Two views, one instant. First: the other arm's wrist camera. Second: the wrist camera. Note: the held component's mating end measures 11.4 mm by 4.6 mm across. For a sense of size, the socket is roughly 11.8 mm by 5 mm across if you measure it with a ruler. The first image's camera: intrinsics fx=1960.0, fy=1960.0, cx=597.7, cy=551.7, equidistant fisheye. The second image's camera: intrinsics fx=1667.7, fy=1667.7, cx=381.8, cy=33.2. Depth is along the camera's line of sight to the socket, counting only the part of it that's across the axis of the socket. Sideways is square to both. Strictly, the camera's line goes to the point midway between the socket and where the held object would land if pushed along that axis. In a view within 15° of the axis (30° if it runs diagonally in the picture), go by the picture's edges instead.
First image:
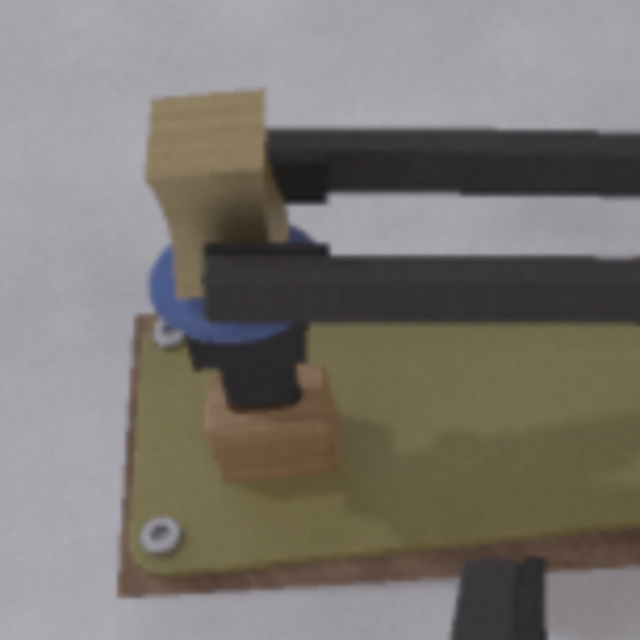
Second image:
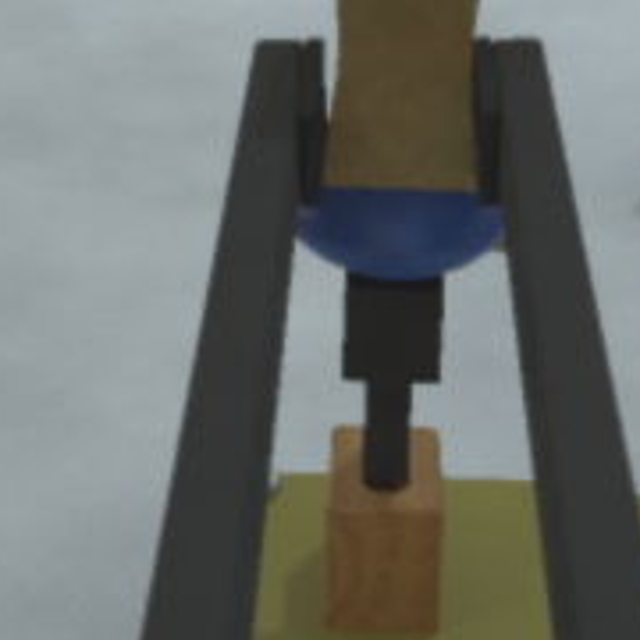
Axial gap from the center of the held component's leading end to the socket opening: 1.4 mm
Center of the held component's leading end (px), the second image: (385, 451)
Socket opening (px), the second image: (385, 464)
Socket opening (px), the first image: (264, 397)
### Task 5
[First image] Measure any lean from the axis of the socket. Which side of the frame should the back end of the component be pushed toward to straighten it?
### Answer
Left
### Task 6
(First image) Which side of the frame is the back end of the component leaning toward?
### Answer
Right
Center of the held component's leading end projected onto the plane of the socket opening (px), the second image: (385, 464)
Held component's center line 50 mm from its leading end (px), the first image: (211, 157)
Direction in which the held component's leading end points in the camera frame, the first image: [0.00, 0.54, 0.84]
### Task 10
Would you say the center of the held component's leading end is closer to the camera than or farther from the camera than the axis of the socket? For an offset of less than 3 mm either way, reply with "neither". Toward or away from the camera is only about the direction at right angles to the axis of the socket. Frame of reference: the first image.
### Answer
neither
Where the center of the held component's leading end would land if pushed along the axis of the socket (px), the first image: (264, 398)
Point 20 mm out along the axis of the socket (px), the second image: (392, 274)
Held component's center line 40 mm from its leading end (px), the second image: (402, 68)
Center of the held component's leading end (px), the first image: (262, 392)
